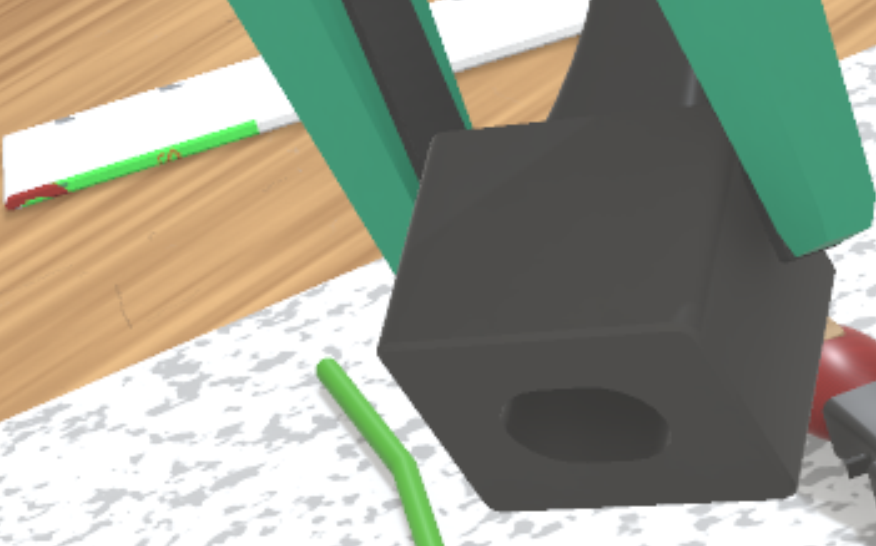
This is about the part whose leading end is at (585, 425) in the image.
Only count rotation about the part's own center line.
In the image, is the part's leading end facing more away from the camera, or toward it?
toward
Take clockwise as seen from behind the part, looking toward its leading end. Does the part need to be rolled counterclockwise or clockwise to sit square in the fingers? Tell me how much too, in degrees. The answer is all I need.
28° clockwise
